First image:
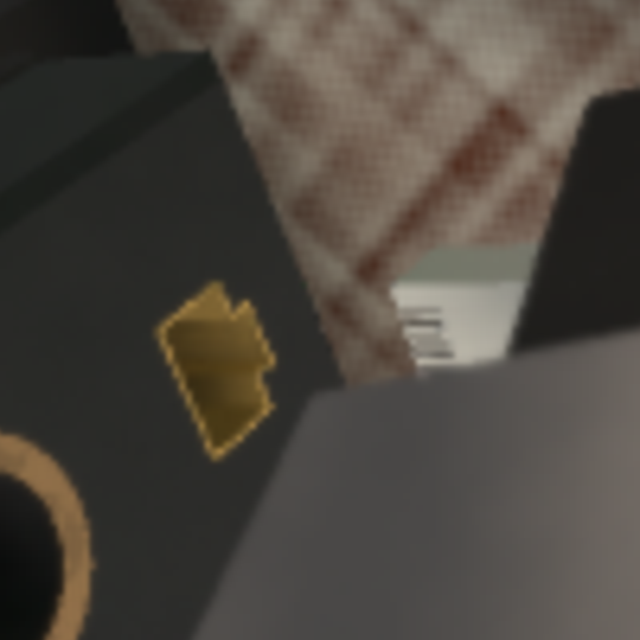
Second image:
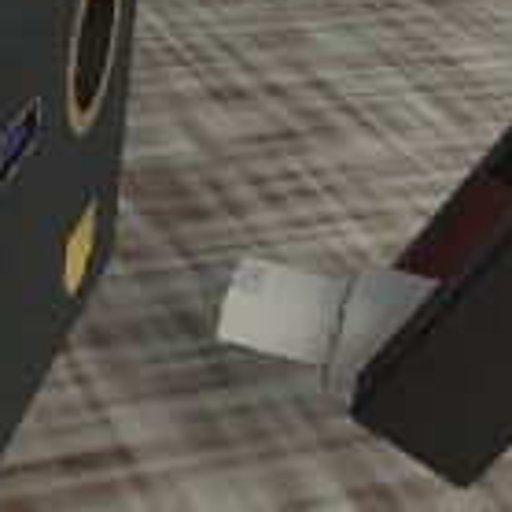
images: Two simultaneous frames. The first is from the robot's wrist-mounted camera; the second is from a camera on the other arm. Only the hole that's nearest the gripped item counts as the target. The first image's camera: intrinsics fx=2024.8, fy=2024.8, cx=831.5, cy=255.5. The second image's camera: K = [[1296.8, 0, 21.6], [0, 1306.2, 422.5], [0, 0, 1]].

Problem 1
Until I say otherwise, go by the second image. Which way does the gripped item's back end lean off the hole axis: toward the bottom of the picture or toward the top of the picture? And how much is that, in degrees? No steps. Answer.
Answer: Down, 2.6°

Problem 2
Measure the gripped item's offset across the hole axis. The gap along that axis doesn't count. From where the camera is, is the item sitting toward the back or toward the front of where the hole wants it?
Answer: back

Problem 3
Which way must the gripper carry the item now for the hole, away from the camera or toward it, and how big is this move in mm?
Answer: Toward the camera, 3.6 mm.

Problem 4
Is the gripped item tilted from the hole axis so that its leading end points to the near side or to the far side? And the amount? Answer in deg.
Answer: Near side, 1.6°

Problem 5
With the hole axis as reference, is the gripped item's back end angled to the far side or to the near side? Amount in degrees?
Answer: Far side, 1.6°

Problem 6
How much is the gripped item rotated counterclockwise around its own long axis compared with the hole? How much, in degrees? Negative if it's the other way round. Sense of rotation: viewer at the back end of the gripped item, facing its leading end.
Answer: -2.7

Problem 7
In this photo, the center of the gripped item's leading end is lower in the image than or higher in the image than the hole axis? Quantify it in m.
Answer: Lower, 0.0023 m

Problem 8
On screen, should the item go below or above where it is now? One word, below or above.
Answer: above
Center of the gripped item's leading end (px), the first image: (431,330)
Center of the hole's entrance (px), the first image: (215,370)
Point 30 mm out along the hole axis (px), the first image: (507,378)
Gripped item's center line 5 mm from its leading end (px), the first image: (483,329)
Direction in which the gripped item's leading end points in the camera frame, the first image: [-0.91, 0.03, 0.41]
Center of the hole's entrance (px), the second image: (79,246)
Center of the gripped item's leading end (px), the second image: (228,295)
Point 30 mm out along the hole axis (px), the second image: (298,292)
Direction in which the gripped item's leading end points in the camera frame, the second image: [-0.94, -0.27, 0.20]
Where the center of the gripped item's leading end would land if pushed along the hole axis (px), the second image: (81,264)
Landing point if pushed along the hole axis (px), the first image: (235,328)
